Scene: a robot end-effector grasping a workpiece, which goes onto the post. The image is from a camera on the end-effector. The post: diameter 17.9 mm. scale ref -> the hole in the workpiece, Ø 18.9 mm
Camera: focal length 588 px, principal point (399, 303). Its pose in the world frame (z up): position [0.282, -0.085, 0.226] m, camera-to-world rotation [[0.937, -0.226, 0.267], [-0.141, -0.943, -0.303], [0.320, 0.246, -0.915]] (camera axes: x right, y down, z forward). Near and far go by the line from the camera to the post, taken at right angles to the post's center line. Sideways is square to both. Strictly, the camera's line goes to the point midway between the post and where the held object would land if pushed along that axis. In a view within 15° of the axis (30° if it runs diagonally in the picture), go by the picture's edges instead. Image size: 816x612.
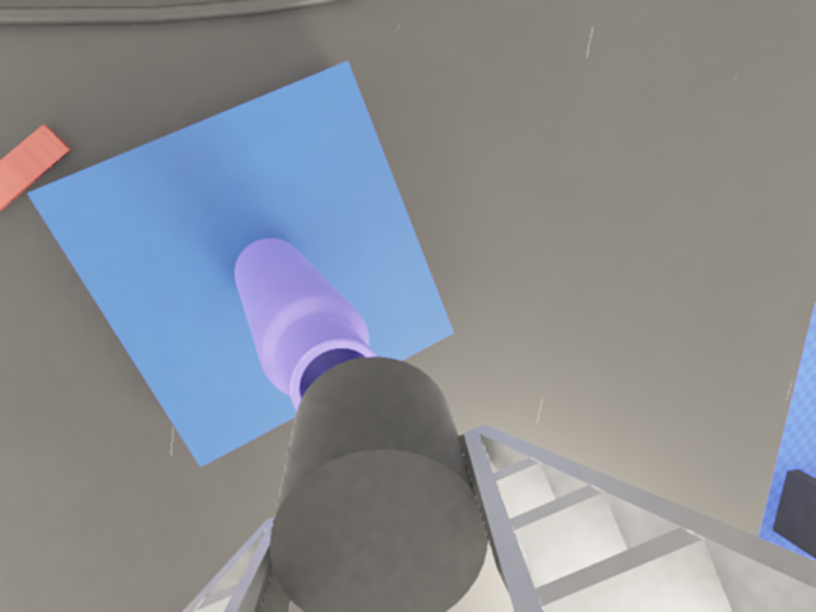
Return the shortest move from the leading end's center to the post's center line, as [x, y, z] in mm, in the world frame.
[-0.4, -2.3, 0.0]
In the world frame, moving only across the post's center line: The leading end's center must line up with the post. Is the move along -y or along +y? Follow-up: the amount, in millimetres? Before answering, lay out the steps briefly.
Move right ≈ -1.1 mm, along [0.95, 0.33, 0.00]
Move to the far side ≈ 2.1 mm, along [0.33, -0.95, 0.00]
y: -1.1 × 0.33 + 2.1 × -0.95 = -2.4 mm
So: -y, 2.4 mm
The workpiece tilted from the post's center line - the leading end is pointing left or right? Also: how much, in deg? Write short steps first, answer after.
Leading end at (373, 428)
20 mm back along its center line: (378, 513)
If it were straight, that would be at (421, 504)
The difference has a component of 41.2 px left
At about 8.73 px/mm, that's 41.2 / 8.73 = 4.7 mm
Its tail end leans asin(4.7 / 20) = 14° that way, so its leading end points right
So: Right, 14°
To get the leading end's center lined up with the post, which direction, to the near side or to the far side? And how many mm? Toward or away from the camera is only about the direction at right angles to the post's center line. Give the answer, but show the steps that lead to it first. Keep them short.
Leading end at (373, 428), post at (338, 385)
Gap along the axis ≈ 23.1 mm
Pushed straight on, it lands at (338, 373)
Its miss has a component of 10.1 px to the near side
Scale that way ≈ 4.9 px/mm
Offset = 10.1 / 4.9 = 2.1 mm
So: Far side, 2.1 mm
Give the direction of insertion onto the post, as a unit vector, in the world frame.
[0.00, 0.00, -1.00]
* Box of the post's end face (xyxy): [290, 339, 384, 429]
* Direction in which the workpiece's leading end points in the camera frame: [-0.07, -0.28, 0.96]
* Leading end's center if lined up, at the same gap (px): (373, 443)
